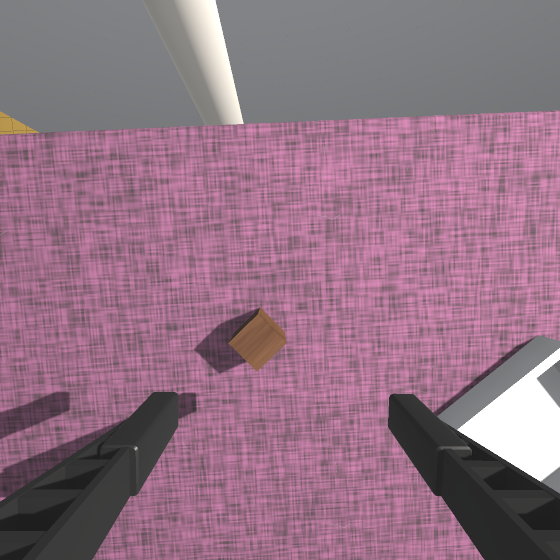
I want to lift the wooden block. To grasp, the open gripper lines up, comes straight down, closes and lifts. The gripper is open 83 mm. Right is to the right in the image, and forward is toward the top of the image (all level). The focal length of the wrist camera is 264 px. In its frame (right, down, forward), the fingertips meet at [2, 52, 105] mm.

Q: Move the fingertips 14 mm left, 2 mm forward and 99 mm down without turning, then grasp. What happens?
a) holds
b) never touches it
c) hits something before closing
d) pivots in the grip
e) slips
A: a

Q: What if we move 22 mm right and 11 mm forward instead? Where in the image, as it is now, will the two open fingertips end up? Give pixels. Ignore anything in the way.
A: [234, 382] and [443, 384]

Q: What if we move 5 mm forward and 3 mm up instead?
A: [175, 402] and [391, 404]

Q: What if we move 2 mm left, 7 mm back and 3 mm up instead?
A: [170, 432] and [384, 433]

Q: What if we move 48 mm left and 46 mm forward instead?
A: [50, 293] and [268, 296]

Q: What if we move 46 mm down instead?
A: [208, 364] and [353, 366]

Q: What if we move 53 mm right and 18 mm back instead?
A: [312, 452] and [516, 453]

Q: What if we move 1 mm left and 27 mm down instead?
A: [197, 379] and [363, 380]
